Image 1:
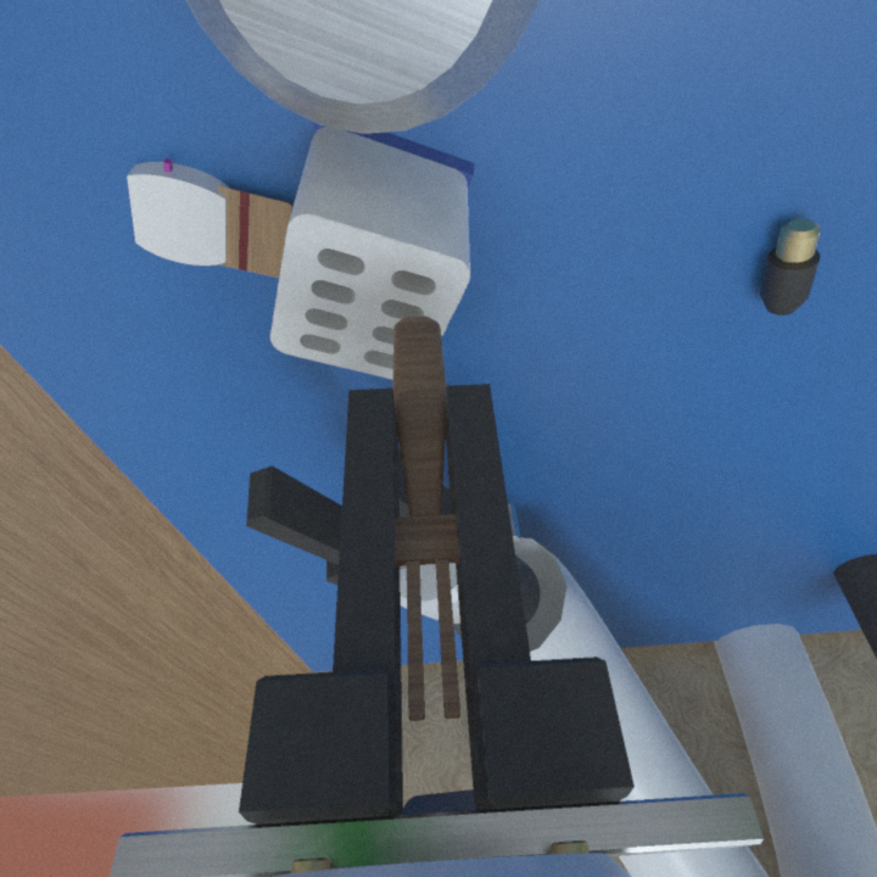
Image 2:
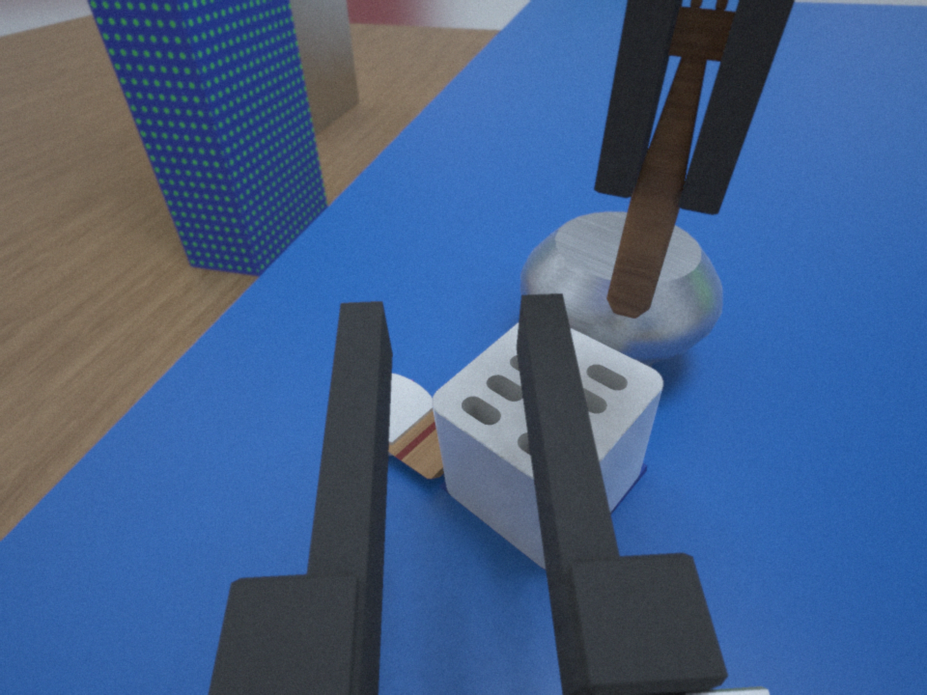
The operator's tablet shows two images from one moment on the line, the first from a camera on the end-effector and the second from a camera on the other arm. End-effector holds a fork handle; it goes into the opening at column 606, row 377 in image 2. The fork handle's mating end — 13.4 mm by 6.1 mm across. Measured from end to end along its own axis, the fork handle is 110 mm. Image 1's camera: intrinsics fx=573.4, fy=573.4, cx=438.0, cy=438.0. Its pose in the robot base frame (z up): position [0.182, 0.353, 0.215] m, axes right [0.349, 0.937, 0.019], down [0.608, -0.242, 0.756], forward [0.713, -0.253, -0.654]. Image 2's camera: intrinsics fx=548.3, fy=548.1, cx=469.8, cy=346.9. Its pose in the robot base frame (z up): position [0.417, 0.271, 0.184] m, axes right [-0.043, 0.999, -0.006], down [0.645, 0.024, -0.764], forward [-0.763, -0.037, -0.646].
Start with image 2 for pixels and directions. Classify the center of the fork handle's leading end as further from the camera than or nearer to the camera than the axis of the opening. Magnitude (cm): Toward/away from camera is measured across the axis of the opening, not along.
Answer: further, 0.55 cm

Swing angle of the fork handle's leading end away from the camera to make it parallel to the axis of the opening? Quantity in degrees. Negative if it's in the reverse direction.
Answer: 10

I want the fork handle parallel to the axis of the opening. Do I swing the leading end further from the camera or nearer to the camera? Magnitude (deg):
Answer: further, 10 degrees

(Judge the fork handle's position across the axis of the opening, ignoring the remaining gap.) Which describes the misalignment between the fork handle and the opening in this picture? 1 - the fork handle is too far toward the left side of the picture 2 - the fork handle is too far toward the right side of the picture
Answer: 2

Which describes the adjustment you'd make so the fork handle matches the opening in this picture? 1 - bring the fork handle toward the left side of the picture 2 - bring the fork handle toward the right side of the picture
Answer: 1

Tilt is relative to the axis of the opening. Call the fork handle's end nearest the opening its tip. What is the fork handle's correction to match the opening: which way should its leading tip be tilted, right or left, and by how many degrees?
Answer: Right, 5 degrees

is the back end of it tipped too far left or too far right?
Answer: right

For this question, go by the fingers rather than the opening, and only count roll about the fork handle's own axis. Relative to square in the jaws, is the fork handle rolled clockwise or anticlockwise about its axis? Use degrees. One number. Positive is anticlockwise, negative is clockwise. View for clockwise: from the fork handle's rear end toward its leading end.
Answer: 0

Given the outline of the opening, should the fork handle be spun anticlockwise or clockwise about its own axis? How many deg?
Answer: clockwise, 20 degrees

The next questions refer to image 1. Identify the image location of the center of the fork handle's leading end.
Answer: (416, 321)

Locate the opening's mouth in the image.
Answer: (413, 283)

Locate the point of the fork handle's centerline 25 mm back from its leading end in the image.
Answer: (419, 374)

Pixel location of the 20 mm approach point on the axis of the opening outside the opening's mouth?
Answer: (411, 326)

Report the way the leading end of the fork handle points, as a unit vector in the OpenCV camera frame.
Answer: [-0.05, -0.70, 0.72]

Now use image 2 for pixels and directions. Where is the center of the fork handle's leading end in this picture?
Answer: (625, 313)

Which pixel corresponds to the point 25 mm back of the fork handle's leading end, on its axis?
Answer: (645, 240)

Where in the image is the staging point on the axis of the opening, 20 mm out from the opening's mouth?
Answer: (613, 333)

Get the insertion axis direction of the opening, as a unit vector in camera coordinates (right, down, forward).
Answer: [0.07, 0.72, 0.69]

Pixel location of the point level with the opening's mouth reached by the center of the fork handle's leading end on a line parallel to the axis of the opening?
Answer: (616, 366)

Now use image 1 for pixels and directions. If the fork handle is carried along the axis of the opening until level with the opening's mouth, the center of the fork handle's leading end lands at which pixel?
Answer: (419, 268)

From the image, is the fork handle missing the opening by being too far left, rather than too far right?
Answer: No

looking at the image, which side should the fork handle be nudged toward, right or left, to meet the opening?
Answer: left
